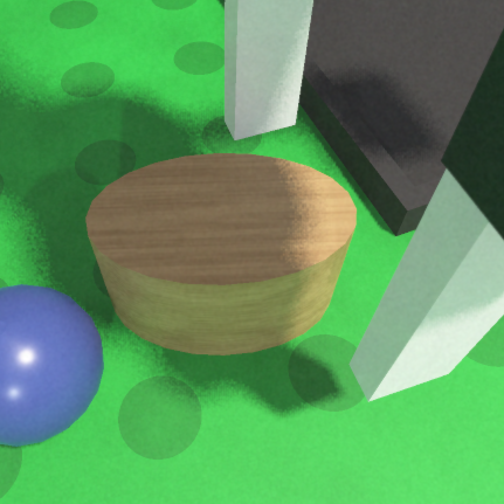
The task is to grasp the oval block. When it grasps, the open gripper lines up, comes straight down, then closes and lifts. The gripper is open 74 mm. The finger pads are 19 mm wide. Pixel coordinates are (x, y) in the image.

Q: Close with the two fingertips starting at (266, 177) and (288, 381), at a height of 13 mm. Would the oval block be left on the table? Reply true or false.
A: false
